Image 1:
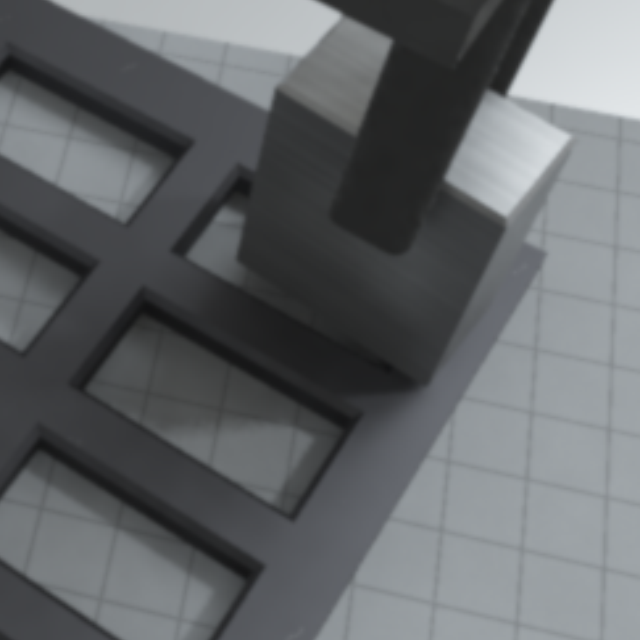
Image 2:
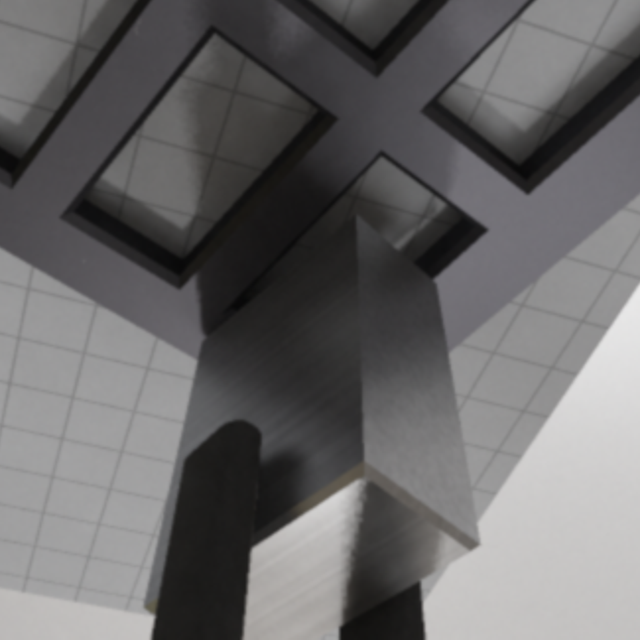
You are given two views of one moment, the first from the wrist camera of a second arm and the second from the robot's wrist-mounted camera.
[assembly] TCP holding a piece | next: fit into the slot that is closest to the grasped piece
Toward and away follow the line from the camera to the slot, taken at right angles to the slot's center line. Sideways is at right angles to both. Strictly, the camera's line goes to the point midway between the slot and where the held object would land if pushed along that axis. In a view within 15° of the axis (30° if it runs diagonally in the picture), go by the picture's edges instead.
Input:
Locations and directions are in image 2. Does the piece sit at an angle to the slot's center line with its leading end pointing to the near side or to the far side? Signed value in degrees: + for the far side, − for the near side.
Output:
1

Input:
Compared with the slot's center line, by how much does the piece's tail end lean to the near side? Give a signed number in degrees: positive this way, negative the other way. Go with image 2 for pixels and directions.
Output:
1

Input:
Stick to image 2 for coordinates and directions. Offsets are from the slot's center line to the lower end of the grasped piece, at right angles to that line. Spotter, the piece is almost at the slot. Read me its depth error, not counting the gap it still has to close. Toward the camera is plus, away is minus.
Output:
-6.3 mm

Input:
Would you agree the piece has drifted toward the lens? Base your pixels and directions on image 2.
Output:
No

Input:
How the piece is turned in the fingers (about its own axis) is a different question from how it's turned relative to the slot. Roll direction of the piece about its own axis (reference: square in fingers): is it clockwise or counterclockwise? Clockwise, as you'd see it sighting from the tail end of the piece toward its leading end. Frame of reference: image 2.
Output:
Clockwise

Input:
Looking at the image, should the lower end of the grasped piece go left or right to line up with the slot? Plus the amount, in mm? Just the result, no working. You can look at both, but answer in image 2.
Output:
5.5 mm right

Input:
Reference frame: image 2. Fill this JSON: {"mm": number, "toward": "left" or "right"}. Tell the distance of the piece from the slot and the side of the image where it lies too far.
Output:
{"mm": 5.5, "toward": "left"}

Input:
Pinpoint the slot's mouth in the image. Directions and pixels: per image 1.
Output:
(309, 263)

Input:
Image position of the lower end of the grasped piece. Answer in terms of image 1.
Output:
(359, 287)

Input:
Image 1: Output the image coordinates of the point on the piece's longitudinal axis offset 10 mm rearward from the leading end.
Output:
(371, 252)

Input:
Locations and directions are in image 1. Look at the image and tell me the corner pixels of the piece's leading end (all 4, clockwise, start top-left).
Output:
(299, 197), (479, 312), (423, 383), (241, 262)

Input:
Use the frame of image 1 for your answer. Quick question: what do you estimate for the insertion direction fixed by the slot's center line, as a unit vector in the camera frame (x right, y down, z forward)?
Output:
[0.02, 0.57, 0.82]

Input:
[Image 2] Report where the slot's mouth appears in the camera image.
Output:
(350, 273)

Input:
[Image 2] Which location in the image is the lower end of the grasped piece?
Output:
(316, 309)

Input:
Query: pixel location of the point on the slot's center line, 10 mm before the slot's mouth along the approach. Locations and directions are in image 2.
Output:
(353, 317)

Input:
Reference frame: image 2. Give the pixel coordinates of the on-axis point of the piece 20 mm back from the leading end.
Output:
(312, 406)

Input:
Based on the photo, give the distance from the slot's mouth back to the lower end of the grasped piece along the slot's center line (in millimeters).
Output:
0.6

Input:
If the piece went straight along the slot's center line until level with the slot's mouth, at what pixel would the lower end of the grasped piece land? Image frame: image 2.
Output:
(316, 307)

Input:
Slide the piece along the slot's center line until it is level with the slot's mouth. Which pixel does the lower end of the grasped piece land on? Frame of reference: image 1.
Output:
(358, 289)

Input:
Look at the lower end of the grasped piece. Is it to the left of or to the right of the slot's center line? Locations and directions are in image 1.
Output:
Right
